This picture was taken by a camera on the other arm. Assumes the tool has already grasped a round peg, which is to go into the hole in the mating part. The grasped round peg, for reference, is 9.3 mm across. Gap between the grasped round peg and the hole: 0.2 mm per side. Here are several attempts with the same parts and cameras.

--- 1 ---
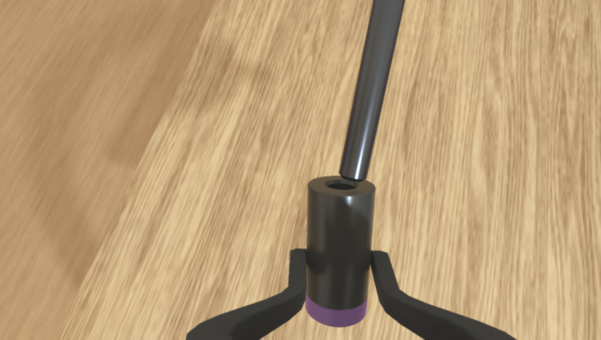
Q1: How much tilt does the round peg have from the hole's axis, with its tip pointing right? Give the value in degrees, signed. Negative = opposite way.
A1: -8
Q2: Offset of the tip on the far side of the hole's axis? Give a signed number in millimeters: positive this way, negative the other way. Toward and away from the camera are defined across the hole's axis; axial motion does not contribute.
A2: -3.6
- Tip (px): [351, 179]
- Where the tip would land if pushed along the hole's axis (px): [351, 188]

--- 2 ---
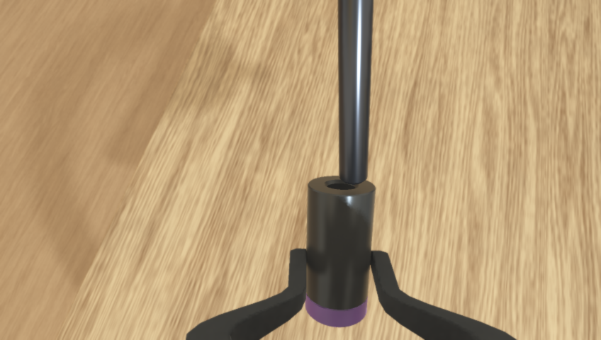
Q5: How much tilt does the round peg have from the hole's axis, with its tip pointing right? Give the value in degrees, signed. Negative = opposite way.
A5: 2
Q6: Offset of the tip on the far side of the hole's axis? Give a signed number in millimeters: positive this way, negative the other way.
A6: -2.8
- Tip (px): [353, 180]
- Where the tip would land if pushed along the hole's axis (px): [352, 187]

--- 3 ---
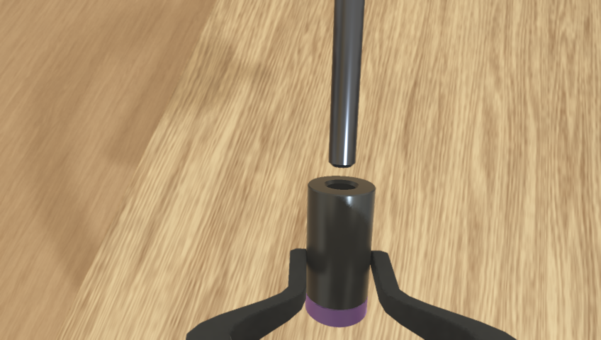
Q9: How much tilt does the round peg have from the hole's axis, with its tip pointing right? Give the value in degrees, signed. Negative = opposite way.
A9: 0
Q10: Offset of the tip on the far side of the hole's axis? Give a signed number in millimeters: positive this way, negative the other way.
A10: 2.2
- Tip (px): [341, 165]
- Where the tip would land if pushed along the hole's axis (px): [340, 182]

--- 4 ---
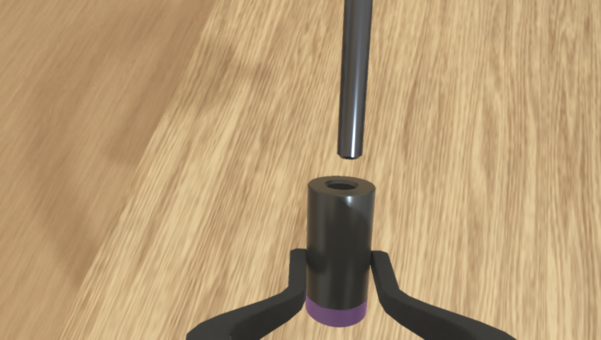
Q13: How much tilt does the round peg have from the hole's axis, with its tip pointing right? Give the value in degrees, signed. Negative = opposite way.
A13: 0
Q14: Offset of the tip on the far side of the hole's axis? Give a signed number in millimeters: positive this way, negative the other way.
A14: 10.3
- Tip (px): [349, 157]
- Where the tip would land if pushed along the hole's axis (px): [348, 176]

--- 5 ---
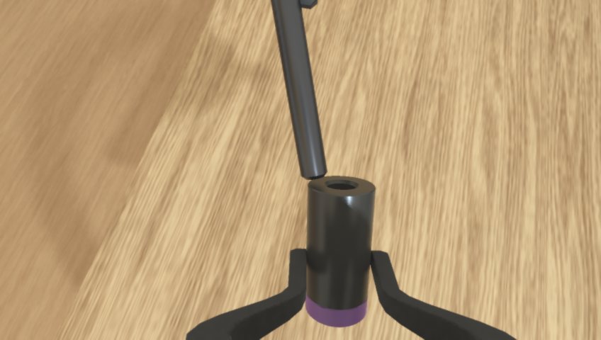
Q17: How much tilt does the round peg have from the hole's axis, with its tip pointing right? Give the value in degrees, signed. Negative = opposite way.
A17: 11
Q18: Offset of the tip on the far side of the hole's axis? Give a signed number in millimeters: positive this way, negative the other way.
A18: 0.3
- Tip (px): [314, 177]
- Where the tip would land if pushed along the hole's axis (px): [314, 183]

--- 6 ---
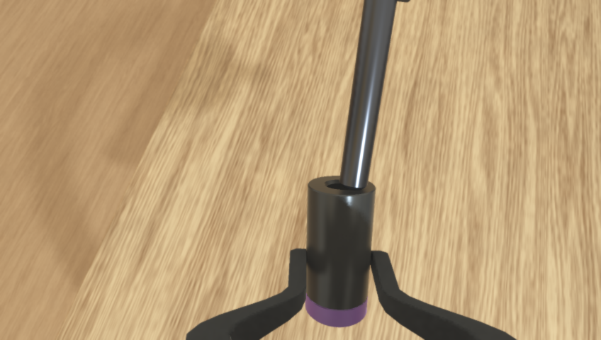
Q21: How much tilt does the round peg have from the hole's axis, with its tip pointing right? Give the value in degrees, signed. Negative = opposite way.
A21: -5
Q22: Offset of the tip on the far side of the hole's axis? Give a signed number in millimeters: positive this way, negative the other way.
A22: -3.6
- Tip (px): [352, 186]
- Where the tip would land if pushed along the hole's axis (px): [352, 188]

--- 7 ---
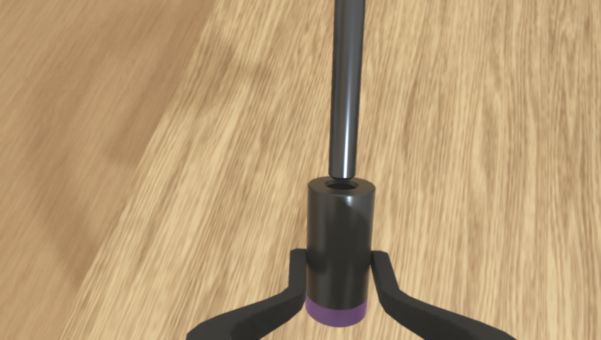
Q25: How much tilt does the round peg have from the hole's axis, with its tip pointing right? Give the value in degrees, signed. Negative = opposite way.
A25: 0
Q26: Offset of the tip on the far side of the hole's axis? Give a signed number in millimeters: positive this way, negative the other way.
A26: 0.0
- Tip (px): [341, 178]
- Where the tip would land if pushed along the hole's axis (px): [341, 184]

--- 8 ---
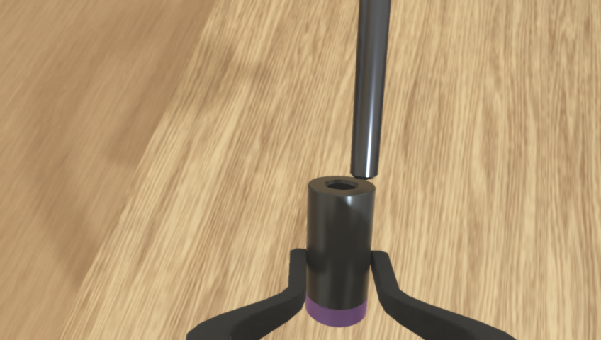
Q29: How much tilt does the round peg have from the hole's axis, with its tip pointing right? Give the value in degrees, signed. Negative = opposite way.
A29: 0
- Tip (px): [363, 177]
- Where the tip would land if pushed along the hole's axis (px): [363, 185]
